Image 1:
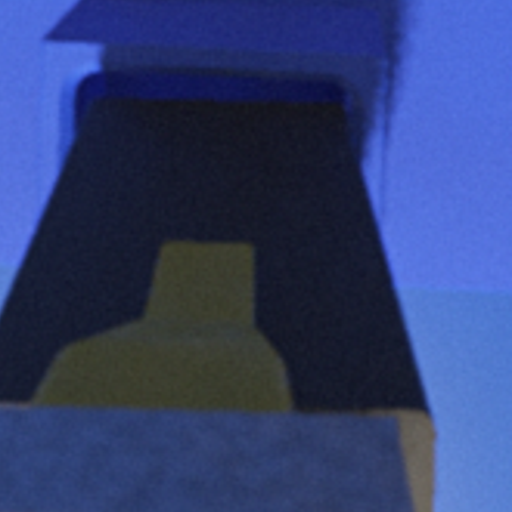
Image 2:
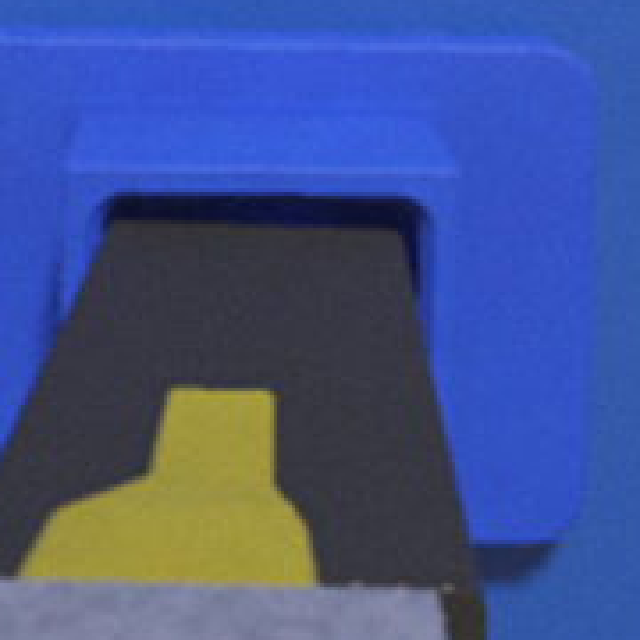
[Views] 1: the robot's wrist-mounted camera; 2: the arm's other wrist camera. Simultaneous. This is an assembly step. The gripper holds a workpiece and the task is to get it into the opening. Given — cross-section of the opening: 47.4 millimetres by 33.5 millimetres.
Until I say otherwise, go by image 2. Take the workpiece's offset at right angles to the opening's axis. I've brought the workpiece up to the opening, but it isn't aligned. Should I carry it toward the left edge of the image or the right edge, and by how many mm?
The right edge, 1 mm
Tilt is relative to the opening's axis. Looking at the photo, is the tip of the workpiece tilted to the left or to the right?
To the right.
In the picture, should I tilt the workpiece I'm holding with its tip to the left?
Yes
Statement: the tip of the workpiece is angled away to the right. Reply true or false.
true
